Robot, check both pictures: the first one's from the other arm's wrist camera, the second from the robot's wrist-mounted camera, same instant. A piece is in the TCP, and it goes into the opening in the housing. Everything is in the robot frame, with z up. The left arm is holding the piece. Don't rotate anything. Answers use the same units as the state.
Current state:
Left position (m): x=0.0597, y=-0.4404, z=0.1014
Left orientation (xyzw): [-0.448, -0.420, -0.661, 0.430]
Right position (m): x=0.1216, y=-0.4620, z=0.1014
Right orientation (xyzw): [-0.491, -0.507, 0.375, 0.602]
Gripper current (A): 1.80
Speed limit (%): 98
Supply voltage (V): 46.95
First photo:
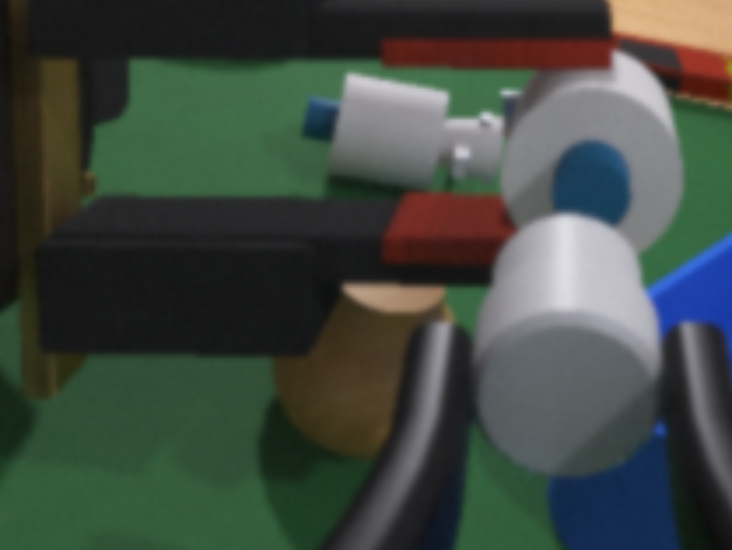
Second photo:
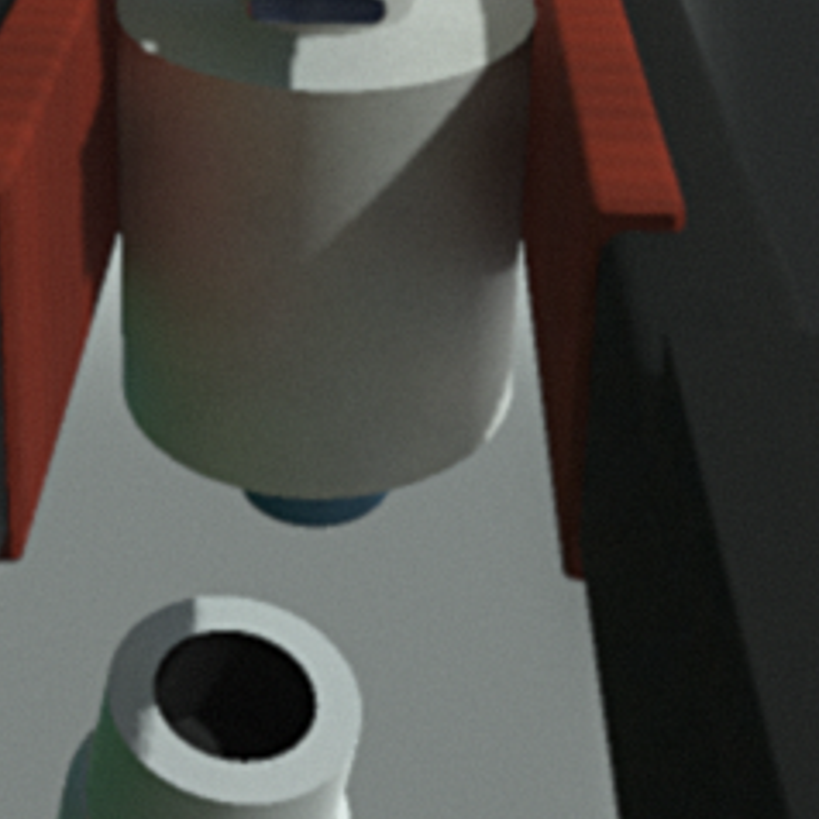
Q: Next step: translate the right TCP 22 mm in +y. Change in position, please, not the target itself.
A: x=0.0000, y=0.0220, z=0.0000
